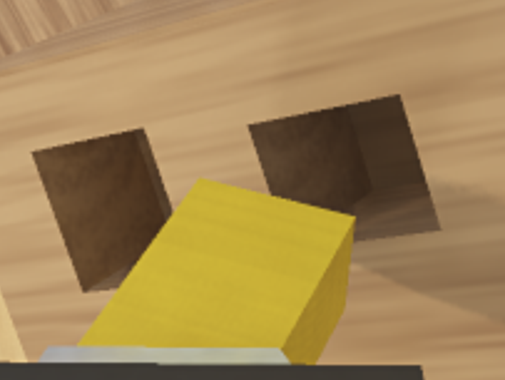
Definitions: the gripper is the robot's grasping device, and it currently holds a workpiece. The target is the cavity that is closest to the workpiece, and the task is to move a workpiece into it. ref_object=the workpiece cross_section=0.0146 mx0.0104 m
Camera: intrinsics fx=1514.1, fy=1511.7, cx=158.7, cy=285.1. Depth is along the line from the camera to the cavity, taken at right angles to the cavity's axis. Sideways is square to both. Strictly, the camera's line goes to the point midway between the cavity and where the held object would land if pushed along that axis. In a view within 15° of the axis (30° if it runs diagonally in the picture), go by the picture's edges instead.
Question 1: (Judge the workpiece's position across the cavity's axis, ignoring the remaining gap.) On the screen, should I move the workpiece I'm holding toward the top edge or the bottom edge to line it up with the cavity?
top
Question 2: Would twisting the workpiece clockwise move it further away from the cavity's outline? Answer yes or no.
Yes
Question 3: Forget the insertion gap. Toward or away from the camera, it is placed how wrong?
Too far away from the camera
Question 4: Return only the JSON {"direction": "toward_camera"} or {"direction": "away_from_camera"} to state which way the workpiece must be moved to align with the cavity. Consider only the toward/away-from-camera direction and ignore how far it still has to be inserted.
{"direction": "toward_camera"}
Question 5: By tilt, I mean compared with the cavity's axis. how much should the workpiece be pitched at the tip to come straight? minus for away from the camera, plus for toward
+3°
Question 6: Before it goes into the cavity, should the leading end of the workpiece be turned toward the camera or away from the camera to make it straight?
toward
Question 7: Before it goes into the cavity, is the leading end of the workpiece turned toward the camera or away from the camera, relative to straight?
away
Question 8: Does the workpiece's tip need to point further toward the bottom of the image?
Yes
